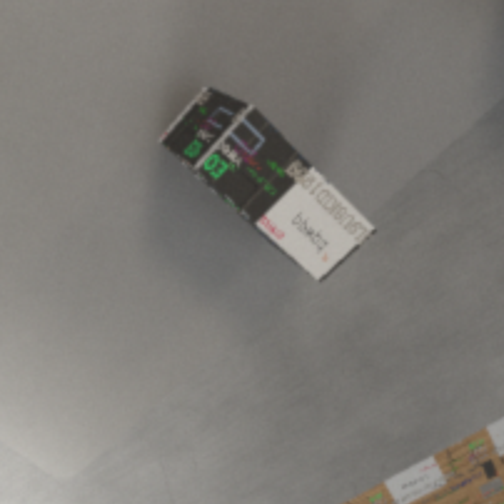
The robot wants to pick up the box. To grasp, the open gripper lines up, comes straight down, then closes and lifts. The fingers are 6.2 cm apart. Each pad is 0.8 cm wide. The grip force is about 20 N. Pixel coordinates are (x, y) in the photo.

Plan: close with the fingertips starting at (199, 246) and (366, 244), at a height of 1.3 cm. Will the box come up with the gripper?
No.
